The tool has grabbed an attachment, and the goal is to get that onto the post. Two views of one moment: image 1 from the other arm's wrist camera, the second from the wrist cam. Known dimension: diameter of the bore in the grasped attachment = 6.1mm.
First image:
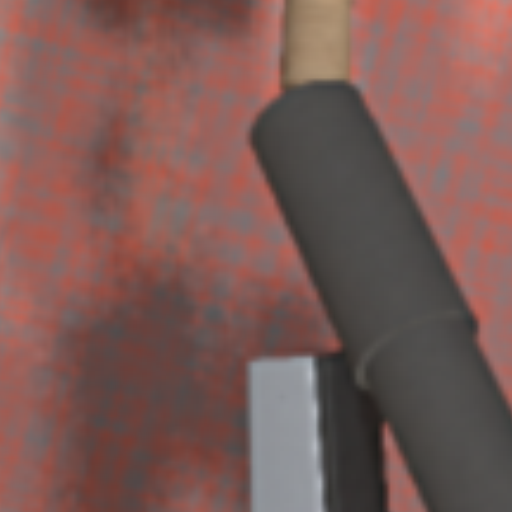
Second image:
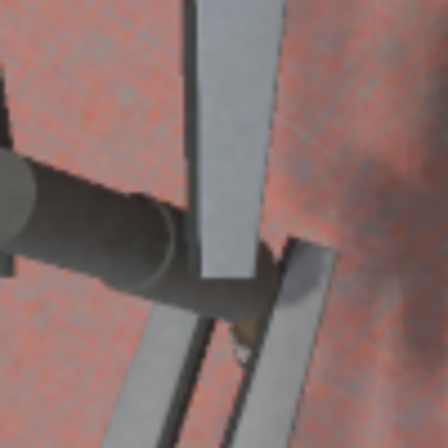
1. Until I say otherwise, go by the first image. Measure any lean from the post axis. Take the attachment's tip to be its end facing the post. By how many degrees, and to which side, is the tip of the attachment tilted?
23° to the left
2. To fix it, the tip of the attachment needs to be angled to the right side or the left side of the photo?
It needs to be angled to the right side.
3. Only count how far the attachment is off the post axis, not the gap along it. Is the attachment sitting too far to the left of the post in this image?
Yes
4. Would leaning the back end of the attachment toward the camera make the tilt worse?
Yes
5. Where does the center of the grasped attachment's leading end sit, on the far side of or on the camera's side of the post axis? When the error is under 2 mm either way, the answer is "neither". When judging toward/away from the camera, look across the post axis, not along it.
neither
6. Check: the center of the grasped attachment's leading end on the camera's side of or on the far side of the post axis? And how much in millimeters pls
camera's side, 1.5 mm
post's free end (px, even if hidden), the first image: [313, 94]
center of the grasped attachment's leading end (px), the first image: [305, 117]
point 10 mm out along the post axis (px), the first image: [309, 203]
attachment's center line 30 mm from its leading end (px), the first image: [453, 426]
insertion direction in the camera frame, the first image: [0.00, -0.83, 0.56]
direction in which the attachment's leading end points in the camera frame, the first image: [-0.40, -0.68, 0.61]
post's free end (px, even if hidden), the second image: [239, 267]
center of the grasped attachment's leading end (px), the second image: [238, 277]
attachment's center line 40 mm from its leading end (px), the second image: [38, 212]
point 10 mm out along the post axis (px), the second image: [236, 252]
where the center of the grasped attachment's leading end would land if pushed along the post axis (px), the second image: [239, 282]
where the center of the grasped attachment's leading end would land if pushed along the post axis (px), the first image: [306, 85]
